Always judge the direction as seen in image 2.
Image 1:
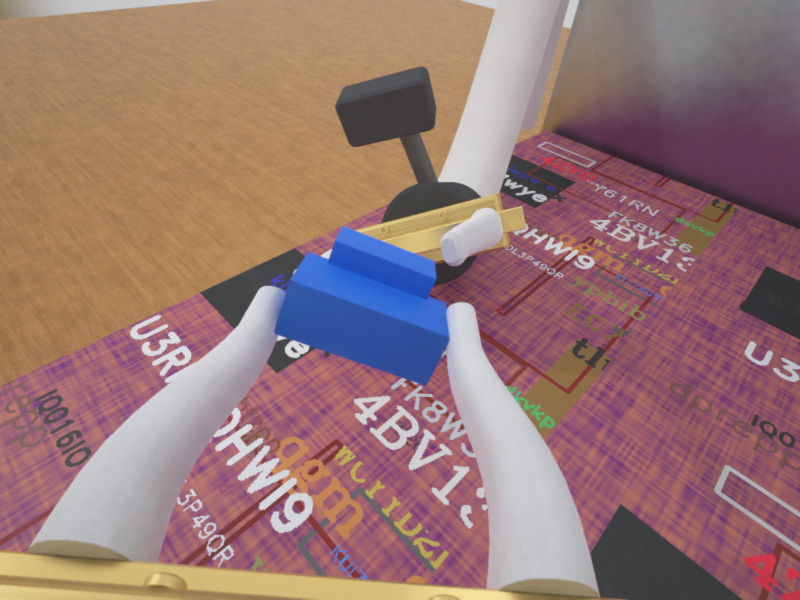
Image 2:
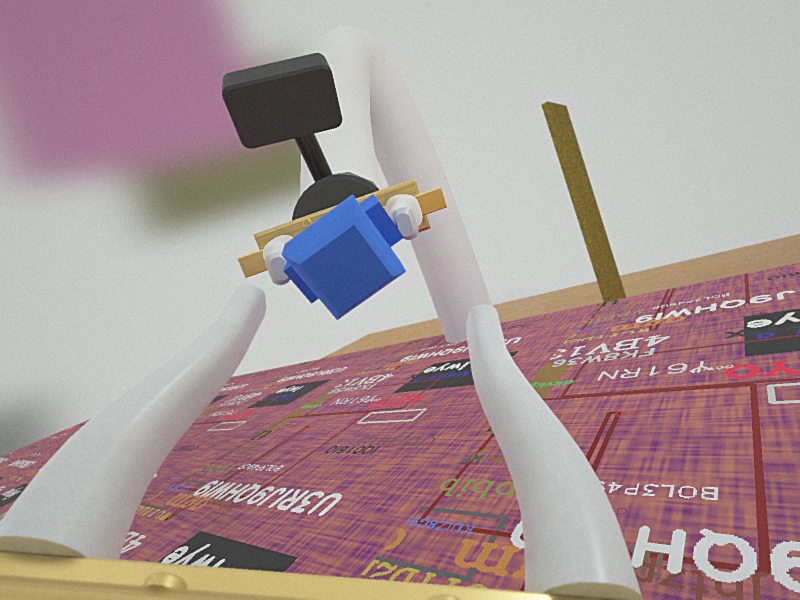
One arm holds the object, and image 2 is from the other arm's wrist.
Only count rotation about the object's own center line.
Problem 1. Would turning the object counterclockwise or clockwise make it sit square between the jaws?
clockwise
